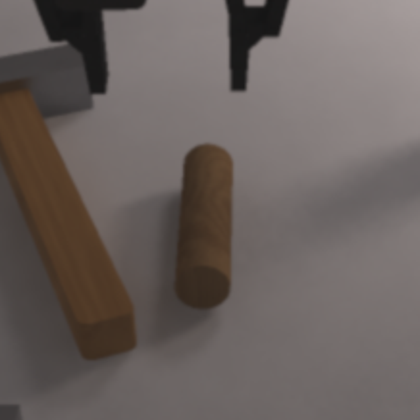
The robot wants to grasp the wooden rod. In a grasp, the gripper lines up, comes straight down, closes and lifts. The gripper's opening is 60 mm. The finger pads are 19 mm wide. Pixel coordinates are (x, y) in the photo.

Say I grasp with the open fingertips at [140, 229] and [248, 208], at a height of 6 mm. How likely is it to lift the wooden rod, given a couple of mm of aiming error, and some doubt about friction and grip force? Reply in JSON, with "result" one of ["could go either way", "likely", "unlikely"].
{"result": "likely"}
